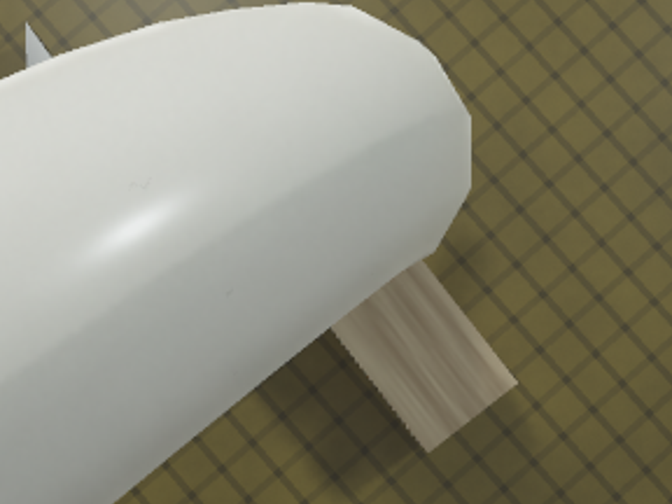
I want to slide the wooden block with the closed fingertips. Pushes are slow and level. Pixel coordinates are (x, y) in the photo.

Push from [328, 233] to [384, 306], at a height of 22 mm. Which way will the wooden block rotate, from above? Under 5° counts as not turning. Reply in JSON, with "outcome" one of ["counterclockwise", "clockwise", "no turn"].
{"outcome": "no turn"}
